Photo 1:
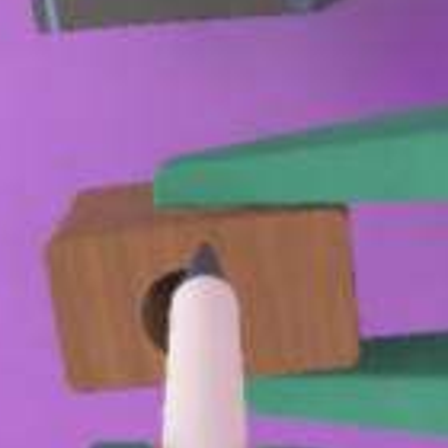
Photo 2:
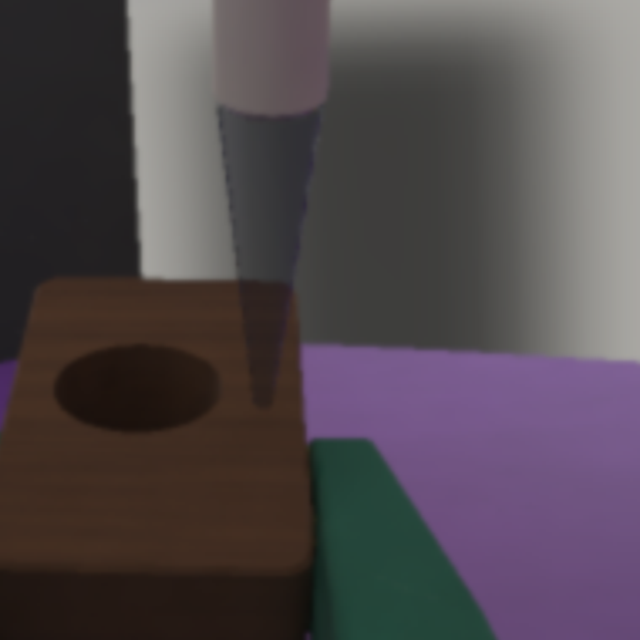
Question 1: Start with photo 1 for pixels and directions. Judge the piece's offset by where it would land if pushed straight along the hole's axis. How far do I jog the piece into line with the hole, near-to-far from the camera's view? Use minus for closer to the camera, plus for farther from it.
+12.5 mm
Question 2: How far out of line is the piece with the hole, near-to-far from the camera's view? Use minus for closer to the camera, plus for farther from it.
-12.5 mm
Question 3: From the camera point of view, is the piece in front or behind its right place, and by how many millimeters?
In front, 12.5 mm
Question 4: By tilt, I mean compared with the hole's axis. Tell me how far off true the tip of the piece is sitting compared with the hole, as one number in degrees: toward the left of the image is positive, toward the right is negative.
4°
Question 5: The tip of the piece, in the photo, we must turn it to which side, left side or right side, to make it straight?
right
